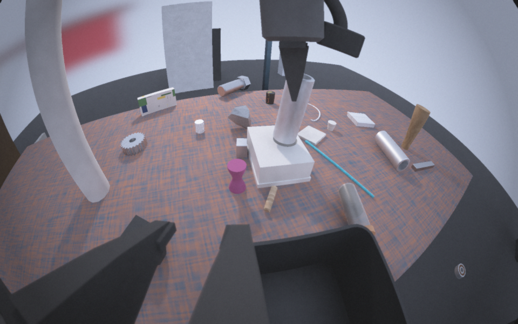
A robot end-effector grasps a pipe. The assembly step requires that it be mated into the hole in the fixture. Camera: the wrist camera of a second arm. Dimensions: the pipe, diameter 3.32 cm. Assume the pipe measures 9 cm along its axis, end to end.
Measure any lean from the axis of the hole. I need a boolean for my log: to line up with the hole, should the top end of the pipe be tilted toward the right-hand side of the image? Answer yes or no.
no

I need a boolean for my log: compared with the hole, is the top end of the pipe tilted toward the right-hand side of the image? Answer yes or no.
yes
